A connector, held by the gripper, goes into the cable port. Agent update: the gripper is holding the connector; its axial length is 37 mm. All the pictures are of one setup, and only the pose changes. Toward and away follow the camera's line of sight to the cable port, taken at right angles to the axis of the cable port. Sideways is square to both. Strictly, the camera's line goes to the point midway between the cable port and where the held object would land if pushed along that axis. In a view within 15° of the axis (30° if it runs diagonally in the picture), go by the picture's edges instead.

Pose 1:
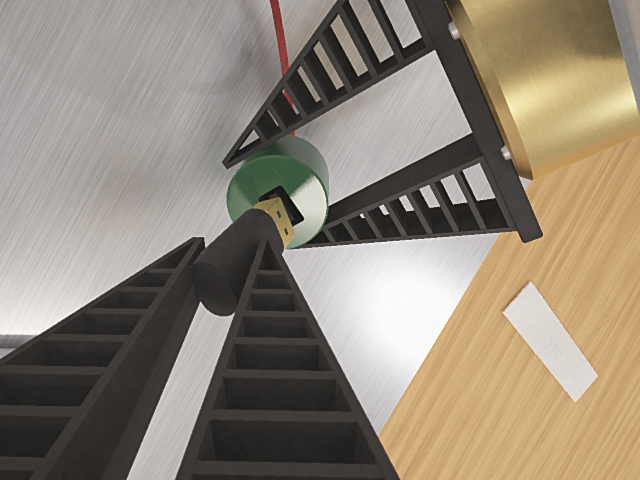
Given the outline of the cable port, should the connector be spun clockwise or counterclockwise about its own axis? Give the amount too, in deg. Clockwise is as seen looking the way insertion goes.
11 deg counterclockwise
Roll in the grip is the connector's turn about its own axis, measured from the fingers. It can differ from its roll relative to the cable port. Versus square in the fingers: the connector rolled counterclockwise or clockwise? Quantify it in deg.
21 deg counterclockwise
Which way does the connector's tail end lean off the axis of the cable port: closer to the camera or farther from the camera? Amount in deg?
5 deg farther
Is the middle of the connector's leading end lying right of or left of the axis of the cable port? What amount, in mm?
0.7 mm left
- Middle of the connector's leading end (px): [276, 218]
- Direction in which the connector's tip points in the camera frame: [0.28, -0.46, 0.84]

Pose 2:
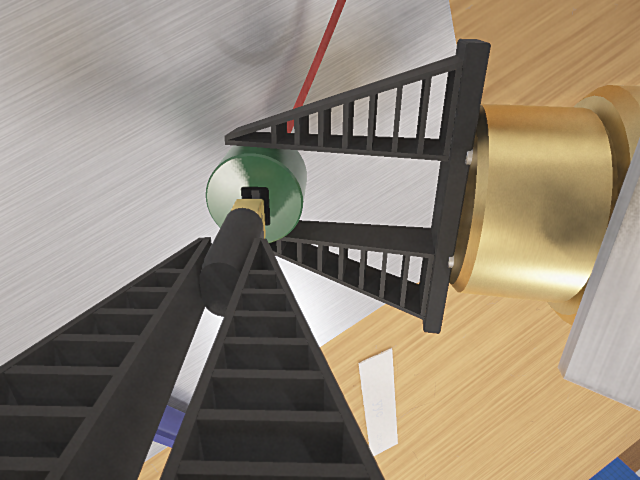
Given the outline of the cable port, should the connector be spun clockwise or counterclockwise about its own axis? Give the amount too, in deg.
0 deg
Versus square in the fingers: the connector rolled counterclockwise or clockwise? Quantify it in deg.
0 deg
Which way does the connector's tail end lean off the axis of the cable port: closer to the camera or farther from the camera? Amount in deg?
0 deg
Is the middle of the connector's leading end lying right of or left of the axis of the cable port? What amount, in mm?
0.0 mm
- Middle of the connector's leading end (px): [251, 218]
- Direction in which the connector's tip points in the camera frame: [0.02, -0.46, 0.89]

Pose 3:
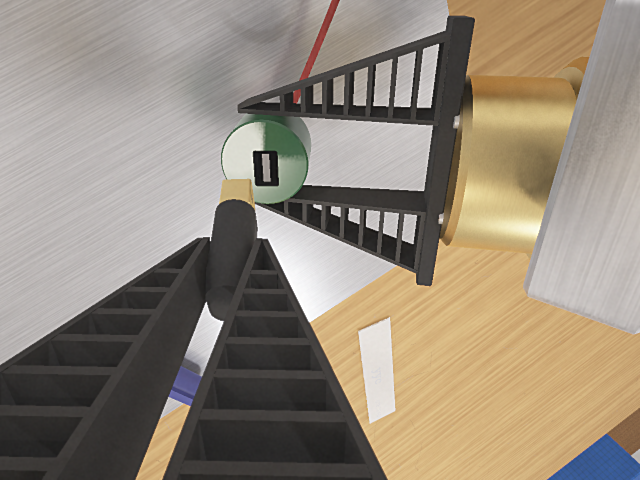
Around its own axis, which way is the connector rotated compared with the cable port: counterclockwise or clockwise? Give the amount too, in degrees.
0 deg
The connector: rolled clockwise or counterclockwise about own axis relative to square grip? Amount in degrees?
1 deg clockwise
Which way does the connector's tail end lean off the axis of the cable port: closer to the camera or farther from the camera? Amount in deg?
14 deg farther
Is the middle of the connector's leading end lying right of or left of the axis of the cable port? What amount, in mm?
4.1 mm left
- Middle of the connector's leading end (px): [239, 195]
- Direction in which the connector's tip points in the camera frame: [-0.07, -0.72, 0.69]

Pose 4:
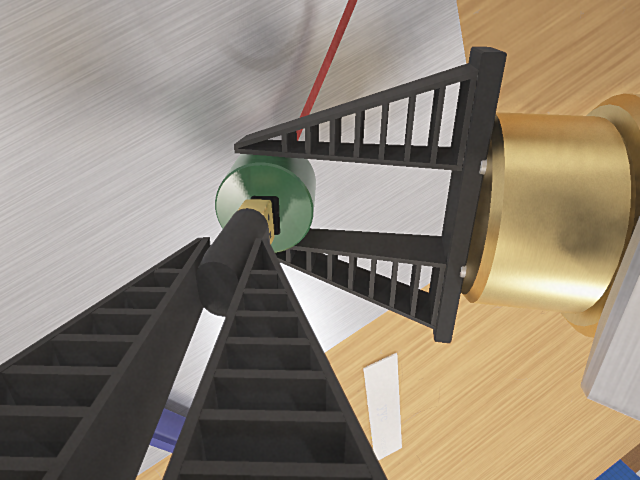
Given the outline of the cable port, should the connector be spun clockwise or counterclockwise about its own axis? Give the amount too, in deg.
2 deg clockwise
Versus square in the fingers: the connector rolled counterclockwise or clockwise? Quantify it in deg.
2 deg counterclockwise
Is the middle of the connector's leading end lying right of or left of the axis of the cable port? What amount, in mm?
1.4 mm left
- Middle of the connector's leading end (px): [259, 219]
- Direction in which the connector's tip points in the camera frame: [0.11, -0.45, 0.88]

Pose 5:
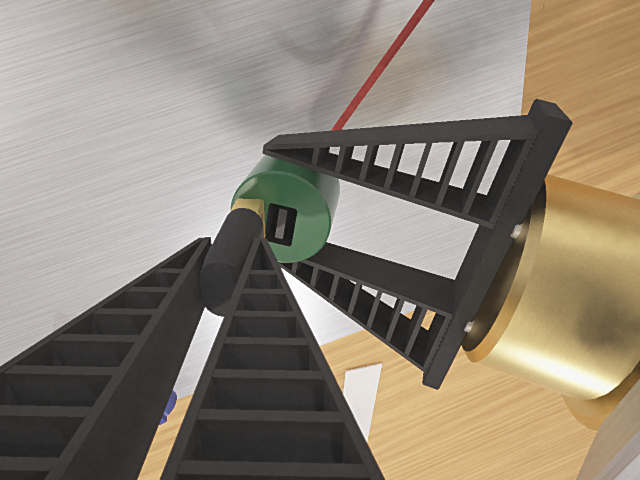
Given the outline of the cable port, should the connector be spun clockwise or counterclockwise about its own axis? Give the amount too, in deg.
10 deg clockwise
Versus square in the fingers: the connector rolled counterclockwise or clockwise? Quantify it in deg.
1 deg clockwise
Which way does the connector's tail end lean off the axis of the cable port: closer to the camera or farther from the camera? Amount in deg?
6 deg closer
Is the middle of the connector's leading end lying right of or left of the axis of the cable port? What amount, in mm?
8.5 mm left
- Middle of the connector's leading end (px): [251, 218]
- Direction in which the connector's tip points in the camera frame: [0.02, -0.46, 0.89]

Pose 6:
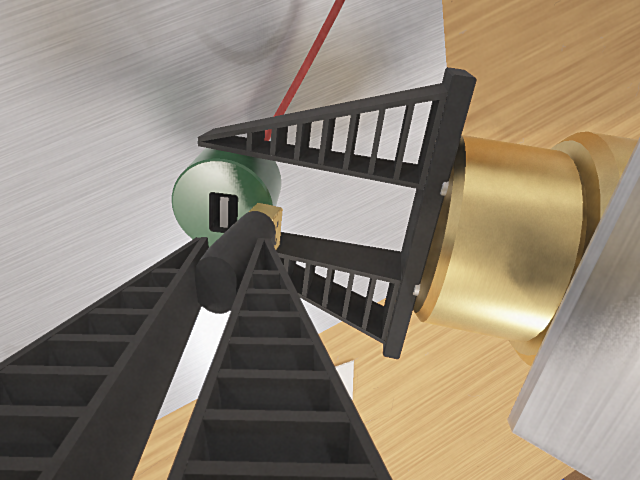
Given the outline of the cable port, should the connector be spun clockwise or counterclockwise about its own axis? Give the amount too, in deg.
0 deg
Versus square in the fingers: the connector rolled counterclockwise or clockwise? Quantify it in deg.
7 deg clockwise
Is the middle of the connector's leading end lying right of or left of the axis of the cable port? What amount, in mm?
13.5 mm right
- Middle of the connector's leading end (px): [268, 224]
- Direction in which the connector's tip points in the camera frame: [0.19, -0.39, 0.90]

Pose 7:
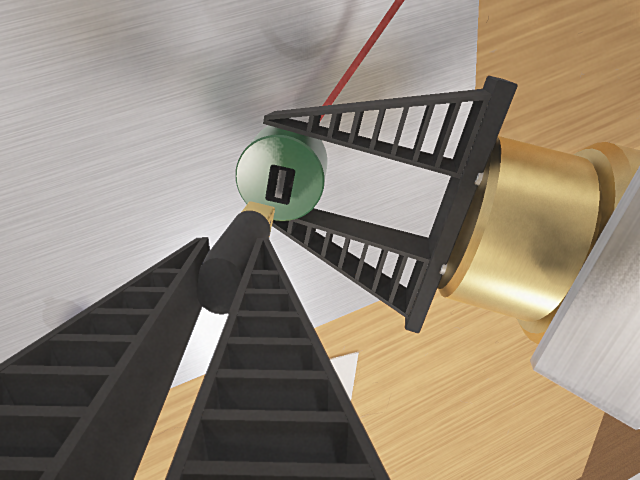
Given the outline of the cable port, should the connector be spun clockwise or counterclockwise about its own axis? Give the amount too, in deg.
0 deg
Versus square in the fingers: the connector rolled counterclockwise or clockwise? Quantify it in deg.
12 deg clockwise
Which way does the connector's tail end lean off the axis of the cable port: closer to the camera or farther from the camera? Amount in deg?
1 deg closer
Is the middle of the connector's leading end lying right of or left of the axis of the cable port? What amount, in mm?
1.2 mm left
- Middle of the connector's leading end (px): [258, 223]
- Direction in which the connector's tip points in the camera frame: [0.09, -0.41, 0.91]

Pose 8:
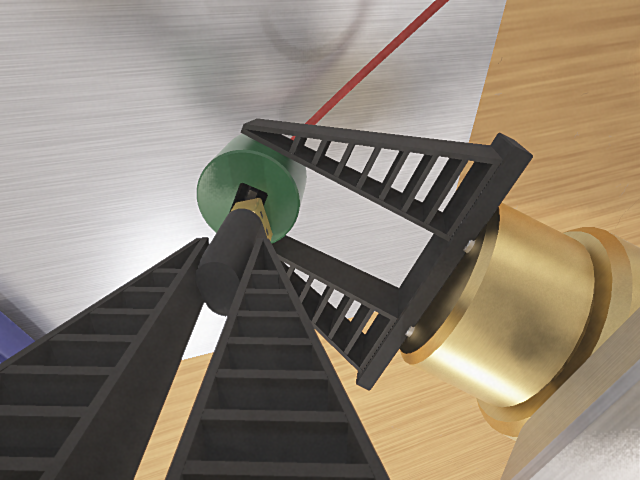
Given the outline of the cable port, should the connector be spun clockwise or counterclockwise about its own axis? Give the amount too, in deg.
37 deg clockwise
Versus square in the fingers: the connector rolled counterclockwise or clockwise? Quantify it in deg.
14 deg counterclockwise
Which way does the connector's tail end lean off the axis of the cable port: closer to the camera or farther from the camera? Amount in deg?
0 deg
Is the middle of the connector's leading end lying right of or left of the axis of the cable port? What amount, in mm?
3.5 mm right
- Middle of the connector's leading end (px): [254, 219]
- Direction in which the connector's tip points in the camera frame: [0.05, -0.45, 0.89]
